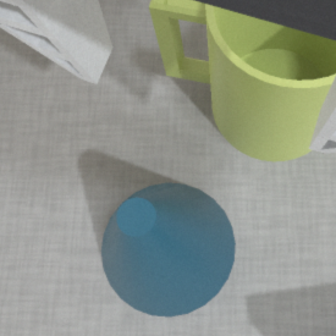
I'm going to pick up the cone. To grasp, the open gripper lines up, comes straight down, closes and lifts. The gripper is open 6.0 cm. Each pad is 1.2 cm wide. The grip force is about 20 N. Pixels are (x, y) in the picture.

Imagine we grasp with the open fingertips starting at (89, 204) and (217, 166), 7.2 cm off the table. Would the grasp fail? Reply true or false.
true
